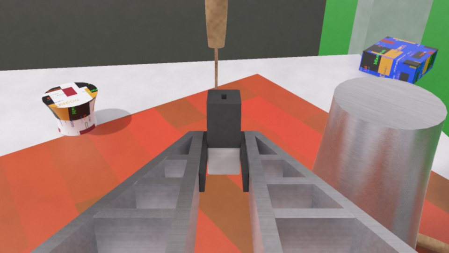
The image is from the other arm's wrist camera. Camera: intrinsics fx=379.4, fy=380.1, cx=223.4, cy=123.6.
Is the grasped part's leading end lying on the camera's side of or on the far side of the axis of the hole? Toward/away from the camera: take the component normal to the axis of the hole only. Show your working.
Leading end at (216, 86), hole at (223, 96)
Gap along the axis ≈ 1.7 mm
Pushed straight in, it lands at (216, 91)
Its miss has a component of 4.8 px away from the camera
Scale that way ≈ 1.01 px/mm
Offset = 4.8 / 1.01 = 4.8 mm
Final answer: far side
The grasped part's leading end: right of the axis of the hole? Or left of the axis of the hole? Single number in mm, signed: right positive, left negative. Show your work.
Leading end at (216, 86), hole at (223, 96)
Gap along the axis ≈ 1.7 mm
Pushed straight in, it lands at (216, 91)
Its miss has a component of 7.6 px left
Scale that way ≈ 3.18 px/mm
Offset = 7.6 / 3.18 = 2.4 mm
Final answer: -2.4
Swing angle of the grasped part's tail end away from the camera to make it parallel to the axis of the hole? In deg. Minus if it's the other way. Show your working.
If it were straight, the grasped part would be seen about 73° from end-on
It's seen about 67° from end-on
Its tail end leans 73 - 67 = 6° towards the camera, so its leading end points away from the camera
Final answer: 6
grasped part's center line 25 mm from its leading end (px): (216, 5)
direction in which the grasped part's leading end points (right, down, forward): [-0.01, 0.88, 0.48]
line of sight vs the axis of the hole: 71 deg
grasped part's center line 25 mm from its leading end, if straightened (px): (215, 4)
